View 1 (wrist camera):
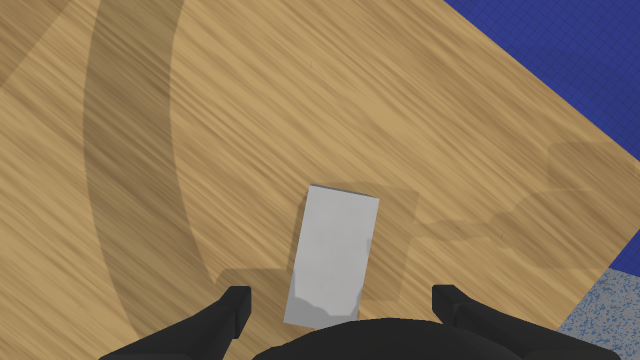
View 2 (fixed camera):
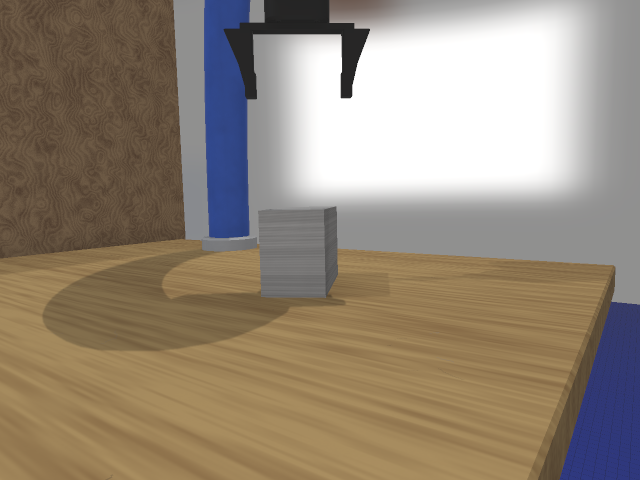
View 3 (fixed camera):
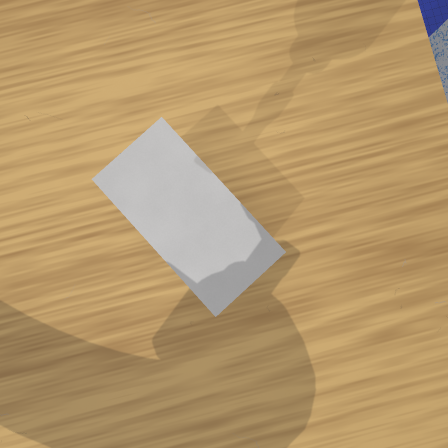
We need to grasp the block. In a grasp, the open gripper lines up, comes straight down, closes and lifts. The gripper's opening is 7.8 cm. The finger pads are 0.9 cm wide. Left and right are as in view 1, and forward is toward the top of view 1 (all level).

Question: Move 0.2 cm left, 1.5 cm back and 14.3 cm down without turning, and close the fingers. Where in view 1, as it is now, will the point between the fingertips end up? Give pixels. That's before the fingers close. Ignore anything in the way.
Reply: (327, 253)

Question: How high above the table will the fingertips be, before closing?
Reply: 3.0 cm

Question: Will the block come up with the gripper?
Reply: Yes.

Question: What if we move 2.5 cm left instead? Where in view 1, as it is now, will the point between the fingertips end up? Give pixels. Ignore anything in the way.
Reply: (283, 299)

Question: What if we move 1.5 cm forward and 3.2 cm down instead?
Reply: (337, 247)
